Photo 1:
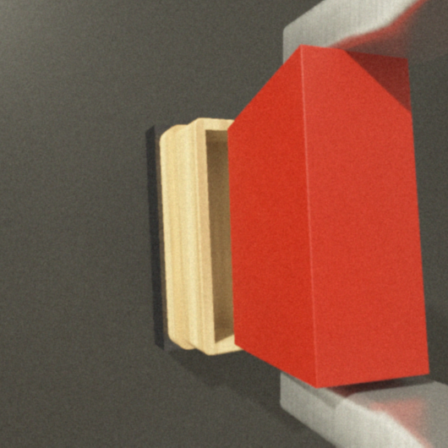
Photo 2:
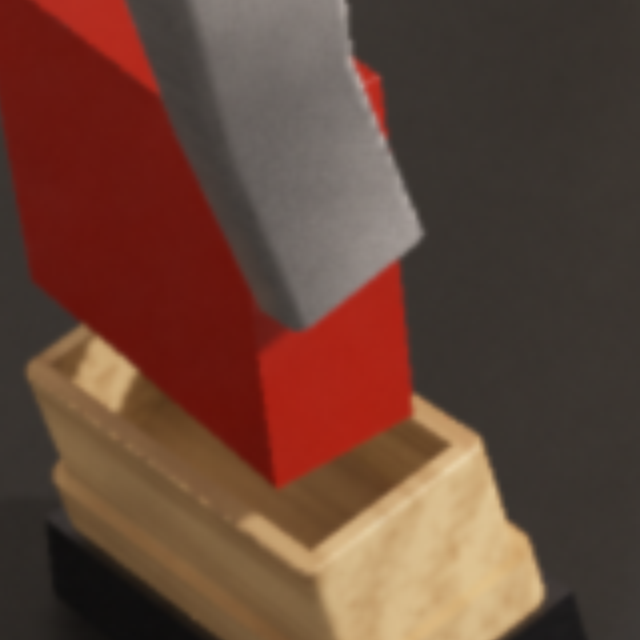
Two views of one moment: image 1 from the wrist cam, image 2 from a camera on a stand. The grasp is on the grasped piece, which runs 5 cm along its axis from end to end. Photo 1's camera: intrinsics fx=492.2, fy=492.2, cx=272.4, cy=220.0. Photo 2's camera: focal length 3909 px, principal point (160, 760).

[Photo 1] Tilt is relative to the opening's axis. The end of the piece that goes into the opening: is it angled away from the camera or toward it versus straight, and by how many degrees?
Away from the camera, 8°

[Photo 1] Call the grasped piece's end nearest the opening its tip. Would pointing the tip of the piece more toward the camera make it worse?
No

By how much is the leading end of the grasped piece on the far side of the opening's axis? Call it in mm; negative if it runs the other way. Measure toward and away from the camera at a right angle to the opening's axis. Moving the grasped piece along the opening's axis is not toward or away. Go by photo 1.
0.9

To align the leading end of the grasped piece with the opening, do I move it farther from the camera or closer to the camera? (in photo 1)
closer

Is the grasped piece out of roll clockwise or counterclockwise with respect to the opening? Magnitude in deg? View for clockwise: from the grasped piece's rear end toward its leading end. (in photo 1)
2° clockwise

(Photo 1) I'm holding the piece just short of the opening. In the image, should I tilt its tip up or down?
Up

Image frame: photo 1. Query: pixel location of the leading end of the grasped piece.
(269, 233)

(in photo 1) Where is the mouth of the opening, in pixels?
(249, 234)

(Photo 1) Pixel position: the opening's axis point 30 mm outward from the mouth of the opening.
(305, 233)

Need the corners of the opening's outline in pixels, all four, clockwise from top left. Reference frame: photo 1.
(204, 129), (280, 133), (290, 331), (214, 343)

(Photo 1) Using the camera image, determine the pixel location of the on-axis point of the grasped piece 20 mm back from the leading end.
(297, 226)

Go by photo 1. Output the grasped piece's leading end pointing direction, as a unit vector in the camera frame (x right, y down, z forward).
[-0.33, 0.10, 0.94]

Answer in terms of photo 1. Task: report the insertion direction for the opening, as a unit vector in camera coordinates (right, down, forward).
[-0.46, 0.03, 0.89]

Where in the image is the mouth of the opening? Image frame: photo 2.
(244, 403)

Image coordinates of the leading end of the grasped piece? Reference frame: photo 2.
(217, 346)

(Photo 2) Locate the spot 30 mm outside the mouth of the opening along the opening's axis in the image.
(180, 224)

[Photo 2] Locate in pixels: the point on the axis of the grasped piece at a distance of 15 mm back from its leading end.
(203, 251)

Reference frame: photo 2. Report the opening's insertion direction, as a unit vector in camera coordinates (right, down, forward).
[0.28, 0.66, 0.69]

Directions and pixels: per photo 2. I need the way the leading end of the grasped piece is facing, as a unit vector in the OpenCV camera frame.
[0.12, 0.70, 0.70]

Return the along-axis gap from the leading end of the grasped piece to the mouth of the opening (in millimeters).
10.5

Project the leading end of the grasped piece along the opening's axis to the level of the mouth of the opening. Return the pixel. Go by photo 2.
(239, 407)

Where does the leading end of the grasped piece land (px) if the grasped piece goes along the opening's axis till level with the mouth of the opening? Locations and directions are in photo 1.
(251, 234)
